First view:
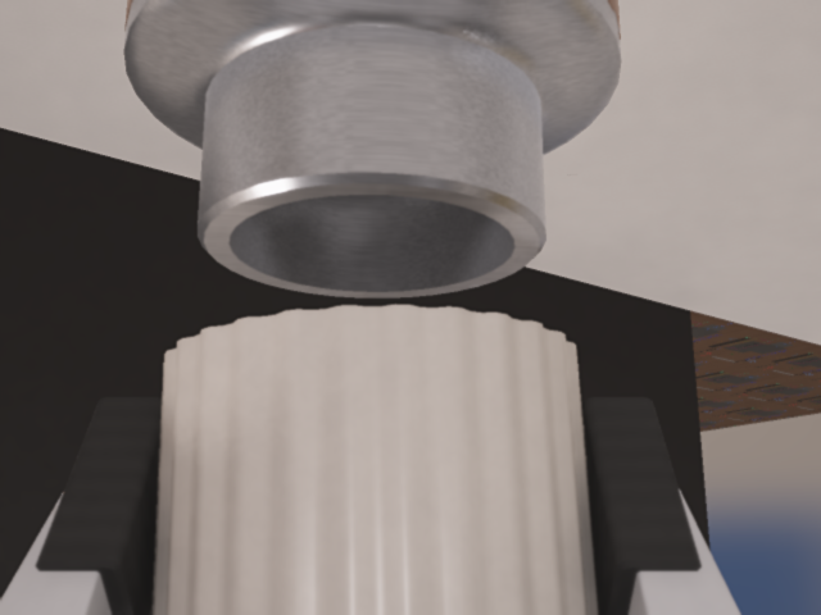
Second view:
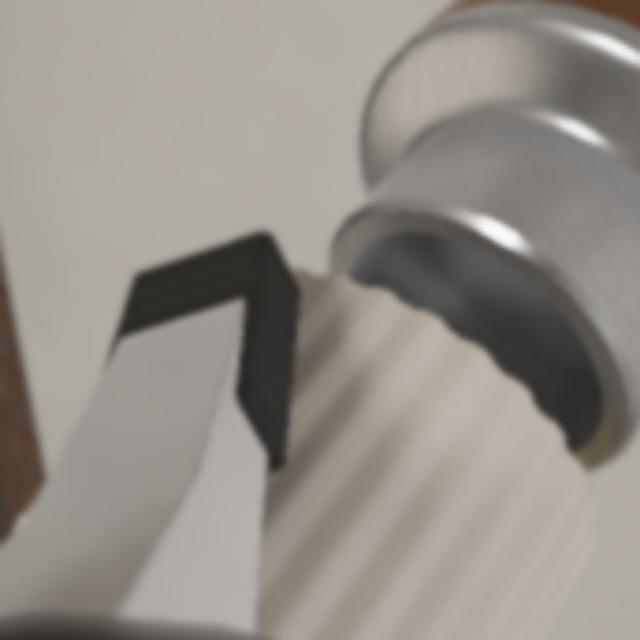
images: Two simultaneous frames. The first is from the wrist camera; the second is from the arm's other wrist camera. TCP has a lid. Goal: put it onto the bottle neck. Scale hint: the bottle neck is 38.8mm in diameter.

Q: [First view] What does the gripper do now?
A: It's lined up and straight, so push it straight on.
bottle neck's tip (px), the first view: [372, 249]
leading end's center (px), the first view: [372, 365]
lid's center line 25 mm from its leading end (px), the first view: [377, 604]
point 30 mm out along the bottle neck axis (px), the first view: [369, 522]
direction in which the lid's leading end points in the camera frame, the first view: [-0.03, -0.95, 0.30]
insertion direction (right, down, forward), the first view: [0.00, -0.96, 0.28]
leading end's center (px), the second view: [396, 437]
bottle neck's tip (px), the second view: [468, 352]
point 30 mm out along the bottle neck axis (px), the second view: [301, 562]
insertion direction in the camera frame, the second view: [0.57, -0.64, 0.51]
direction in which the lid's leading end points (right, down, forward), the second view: [0.55, -0.67, 0.51]
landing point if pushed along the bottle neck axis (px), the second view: [464, 352]
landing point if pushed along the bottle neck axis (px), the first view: [373, 251]
